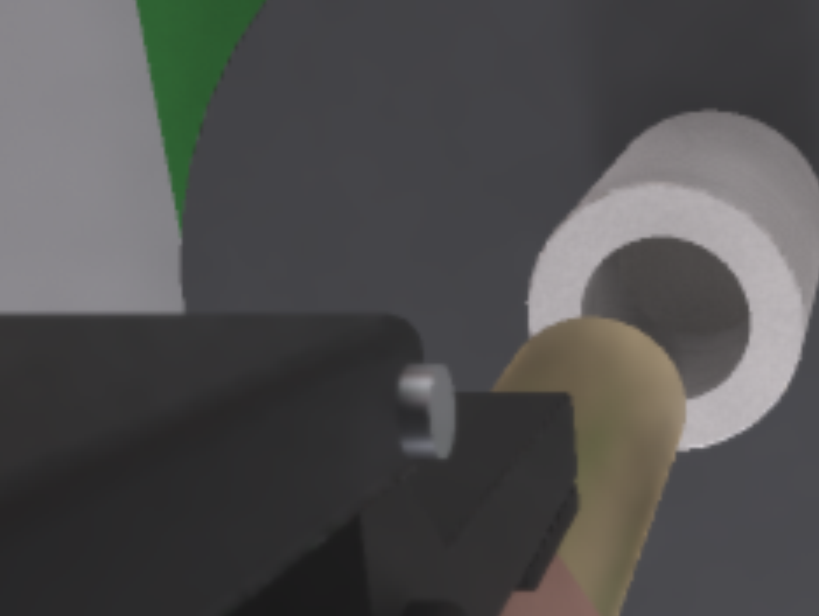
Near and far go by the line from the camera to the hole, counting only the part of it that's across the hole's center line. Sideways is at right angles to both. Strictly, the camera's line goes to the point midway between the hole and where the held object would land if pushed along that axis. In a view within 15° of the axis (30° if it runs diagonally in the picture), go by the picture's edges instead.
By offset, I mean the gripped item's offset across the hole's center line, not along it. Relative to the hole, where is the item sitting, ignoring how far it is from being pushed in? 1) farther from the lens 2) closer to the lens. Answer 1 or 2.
1
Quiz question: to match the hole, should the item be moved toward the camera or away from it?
Toward it
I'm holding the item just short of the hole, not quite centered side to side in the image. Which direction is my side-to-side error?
Leftward.
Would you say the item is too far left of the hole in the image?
Yes
